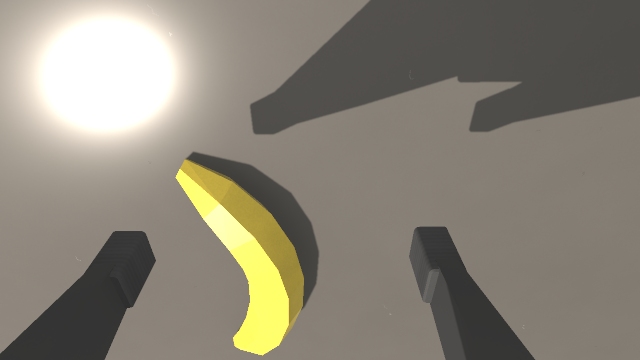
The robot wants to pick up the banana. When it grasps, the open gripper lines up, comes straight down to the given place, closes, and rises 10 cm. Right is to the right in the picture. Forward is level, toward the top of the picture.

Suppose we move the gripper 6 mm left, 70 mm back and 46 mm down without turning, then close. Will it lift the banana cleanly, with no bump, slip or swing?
Yes
